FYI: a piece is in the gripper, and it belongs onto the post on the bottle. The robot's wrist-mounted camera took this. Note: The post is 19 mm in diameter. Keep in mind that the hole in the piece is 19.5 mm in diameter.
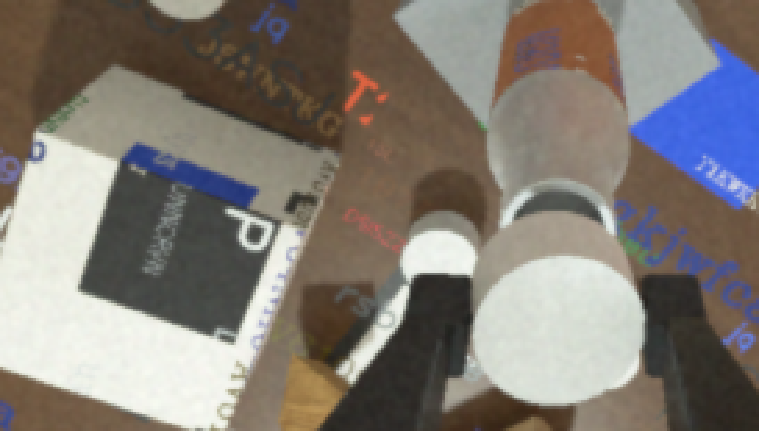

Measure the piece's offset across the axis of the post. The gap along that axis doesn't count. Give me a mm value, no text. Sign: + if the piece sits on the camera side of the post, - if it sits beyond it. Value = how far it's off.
-1.3
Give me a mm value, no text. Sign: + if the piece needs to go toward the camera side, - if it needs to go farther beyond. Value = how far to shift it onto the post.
1.3
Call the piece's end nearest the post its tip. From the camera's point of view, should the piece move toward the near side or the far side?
Toward the near side.
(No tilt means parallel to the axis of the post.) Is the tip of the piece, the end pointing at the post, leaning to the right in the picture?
No
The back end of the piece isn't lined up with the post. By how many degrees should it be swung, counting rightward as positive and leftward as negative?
-6°
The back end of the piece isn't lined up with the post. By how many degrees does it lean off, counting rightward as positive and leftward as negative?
+6°
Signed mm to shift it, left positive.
-0.9 mm
